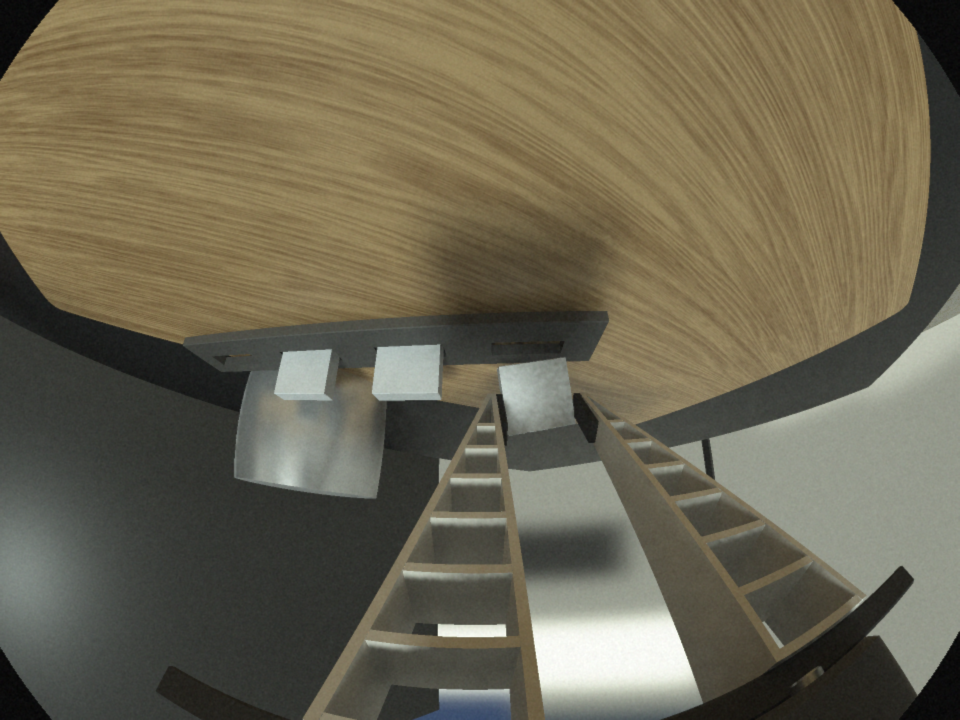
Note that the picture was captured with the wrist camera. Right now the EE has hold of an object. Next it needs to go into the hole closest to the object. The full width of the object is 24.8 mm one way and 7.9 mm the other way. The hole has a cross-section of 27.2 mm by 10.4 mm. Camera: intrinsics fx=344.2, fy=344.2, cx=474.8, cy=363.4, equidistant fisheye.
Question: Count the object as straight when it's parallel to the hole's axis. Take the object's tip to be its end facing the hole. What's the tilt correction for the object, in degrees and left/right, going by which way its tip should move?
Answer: 5° right
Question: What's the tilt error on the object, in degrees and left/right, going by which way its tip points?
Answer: 5° left
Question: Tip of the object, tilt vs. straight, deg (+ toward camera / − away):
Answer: 20°
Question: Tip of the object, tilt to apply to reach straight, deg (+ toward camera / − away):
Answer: -20°
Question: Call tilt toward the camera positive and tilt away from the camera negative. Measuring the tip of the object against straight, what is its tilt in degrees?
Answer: +20°
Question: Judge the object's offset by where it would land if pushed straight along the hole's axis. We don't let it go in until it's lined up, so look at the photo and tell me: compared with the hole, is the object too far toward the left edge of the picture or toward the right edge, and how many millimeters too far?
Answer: Toward the right edge, 0.8 mm
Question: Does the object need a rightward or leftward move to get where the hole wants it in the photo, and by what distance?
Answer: Leftward, 0.8 mm
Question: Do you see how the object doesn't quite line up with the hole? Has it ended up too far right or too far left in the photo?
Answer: It's ended up too far right.
